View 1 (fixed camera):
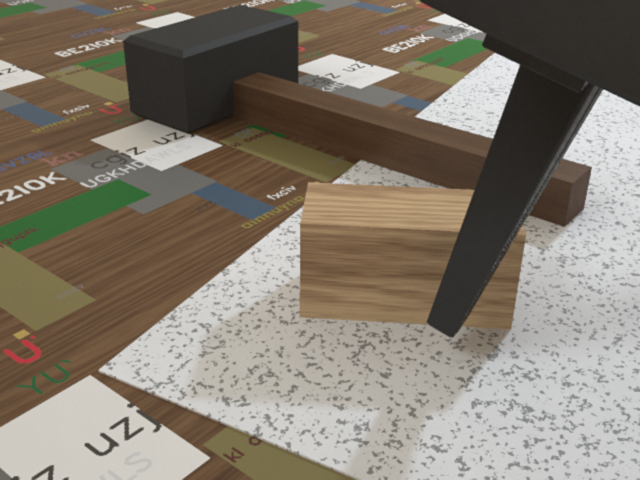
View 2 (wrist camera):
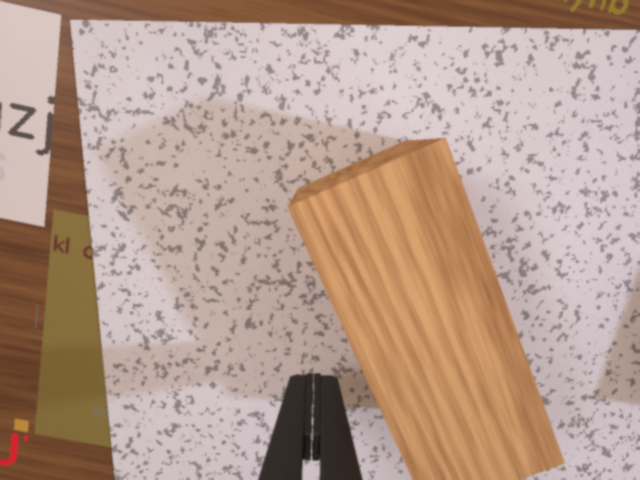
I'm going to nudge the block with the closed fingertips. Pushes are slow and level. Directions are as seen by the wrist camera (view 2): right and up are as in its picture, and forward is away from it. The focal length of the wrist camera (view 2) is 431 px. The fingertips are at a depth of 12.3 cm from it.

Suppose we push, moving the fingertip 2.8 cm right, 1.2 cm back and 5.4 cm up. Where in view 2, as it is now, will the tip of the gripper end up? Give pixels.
(422, 190)

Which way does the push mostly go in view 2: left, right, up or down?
up

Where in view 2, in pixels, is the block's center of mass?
(415, 309)

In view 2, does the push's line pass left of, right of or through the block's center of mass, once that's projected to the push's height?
Left of it

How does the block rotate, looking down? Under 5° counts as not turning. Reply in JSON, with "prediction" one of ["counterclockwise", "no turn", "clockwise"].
{"prediction": "clockwise"}

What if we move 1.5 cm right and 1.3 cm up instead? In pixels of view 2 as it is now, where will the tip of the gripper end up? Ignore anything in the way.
(366, 339)
